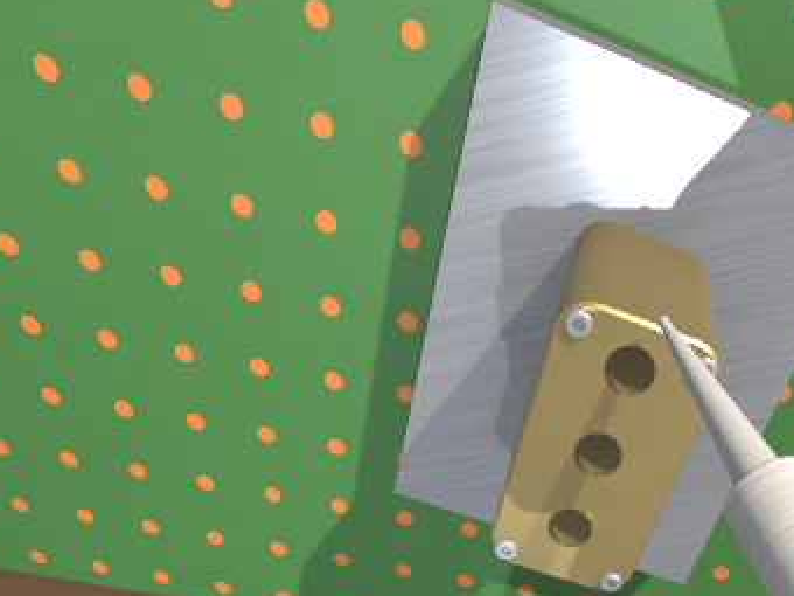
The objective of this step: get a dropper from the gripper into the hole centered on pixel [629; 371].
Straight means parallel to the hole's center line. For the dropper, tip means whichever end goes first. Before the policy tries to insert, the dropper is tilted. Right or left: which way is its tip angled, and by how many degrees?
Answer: Left, 23 degrees

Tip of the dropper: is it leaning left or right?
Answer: Left.

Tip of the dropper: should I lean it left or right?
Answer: Right.

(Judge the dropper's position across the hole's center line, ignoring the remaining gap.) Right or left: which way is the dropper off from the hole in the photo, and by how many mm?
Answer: Right, 7.4 mm

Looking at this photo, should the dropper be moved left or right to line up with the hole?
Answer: It should be moved left.

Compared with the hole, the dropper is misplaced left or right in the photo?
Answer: Right

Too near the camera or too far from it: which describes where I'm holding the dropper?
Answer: Too near the camera.

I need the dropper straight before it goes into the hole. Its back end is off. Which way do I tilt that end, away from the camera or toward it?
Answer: Toward the camera.

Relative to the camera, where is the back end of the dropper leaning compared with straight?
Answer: Away from the camera

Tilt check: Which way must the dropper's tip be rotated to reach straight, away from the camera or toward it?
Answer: The tip must be rotated 21° away from the camera.
